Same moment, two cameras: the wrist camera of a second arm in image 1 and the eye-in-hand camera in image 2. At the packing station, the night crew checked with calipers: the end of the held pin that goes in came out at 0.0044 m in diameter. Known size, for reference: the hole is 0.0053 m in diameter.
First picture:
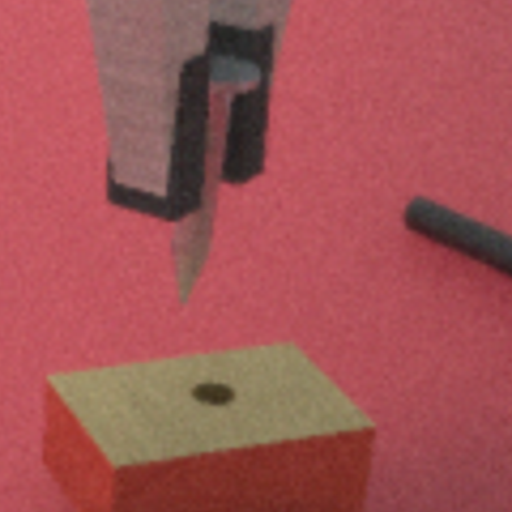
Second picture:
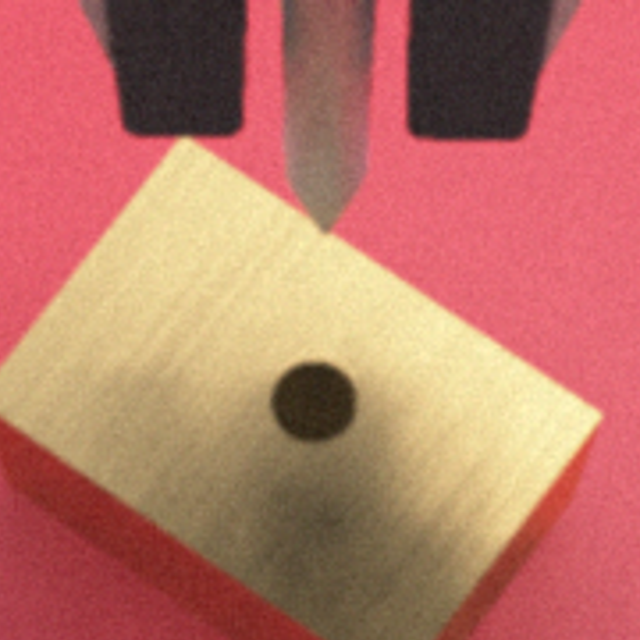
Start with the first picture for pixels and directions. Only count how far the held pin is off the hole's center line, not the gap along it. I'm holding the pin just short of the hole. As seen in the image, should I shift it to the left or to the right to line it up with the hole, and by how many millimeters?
To the right, 4.2 mm
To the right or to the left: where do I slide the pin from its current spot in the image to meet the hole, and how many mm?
To the right, 4.2 mm
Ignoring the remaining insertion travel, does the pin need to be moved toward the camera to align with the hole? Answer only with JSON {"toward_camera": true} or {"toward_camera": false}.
{"toward_camera": true}
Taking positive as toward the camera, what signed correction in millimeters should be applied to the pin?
+2.8 mm
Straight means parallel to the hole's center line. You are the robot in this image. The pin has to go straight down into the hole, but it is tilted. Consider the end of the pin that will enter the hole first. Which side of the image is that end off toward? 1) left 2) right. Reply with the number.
1
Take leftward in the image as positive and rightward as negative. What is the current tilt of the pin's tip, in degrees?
3.7°
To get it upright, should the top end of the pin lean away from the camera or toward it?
away
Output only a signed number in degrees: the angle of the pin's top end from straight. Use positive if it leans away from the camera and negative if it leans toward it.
-2.5
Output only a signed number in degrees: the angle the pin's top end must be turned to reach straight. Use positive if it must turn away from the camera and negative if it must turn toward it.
2.5
